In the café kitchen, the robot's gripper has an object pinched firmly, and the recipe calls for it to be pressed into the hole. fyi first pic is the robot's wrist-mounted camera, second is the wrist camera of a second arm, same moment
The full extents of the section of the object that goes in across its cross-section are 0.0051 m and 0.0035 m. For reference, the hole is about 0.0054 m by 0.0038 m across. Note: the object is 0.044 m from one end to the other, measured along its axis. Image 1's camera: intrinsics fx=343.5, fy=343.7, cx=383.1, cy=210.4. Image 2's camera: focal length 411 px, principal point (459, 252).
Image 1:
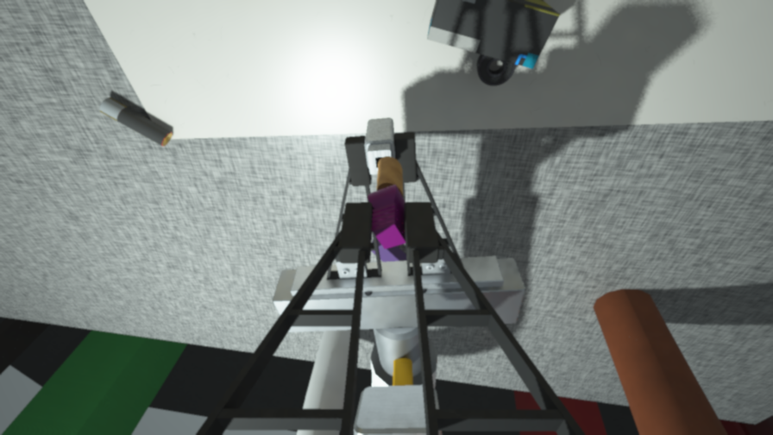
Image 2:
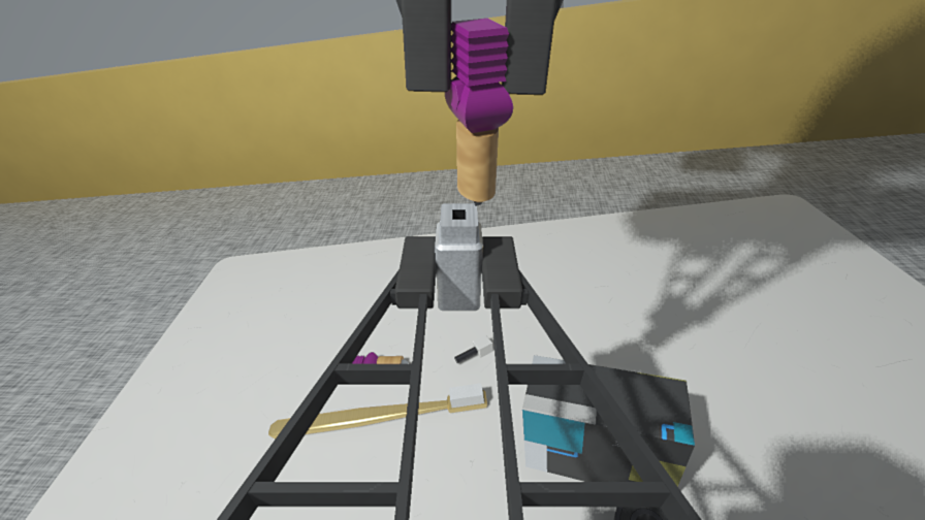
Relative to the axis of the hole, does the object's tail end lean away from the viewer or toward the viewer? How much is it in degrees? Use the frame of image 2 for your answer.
toward, 3.7°
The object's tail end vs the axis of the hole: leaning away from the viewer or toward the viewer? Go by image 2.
toward
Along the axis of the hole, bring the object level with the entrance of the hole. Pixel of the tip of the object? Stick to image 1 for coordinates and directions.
(390, 159)
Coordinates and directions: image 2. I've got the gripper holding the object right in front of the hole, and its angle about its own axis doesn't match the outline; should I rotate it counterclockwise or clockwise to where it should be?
Rotate it 19.6° clockwise.
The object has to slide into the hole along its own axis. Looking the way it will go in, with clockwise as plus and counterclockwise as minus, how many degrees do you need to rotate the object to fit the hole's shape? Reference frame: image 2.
+19.6°
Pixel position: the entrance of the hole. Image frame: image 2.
(459, 214)
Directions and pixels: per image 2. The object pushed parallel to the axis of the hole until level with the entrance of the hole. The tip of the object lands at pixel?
(475, 212)
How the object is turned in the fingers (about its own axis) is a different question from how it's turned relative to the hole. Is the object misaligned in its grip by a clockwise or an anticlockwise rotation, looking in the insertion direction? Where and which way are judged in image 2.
Anticlockwise
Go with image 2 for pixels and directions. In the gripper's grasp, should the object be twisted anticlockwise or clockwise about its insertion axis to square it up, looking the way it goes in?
Clockwise
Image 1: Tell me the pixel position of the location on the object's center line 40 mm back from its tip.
(389, 229)
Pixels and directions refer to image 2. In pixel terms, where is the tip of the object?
(476, 203)
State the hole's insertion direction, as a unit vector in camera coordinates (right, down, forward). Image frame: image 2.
[0.00, 0.80, 0.60]
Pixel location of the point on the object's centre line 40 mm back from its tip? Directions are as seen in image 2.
(478, 43)
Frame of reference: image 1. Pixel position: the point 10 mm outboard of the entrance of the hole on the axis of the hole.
(379, 175)
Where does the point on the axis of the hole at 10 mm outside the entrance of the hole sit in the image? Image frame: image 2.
(459, 181)
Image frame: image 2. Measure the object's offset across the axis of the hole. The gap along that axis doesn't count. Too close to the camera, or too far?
Too far.
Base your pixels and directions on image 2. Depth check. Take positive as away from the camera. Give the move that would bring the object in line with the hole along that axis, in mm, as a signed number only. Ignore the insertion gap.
-1.5
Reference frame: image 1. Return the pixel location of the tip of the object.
(390, 162)
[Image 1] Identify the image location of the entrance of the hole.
(380, 162)
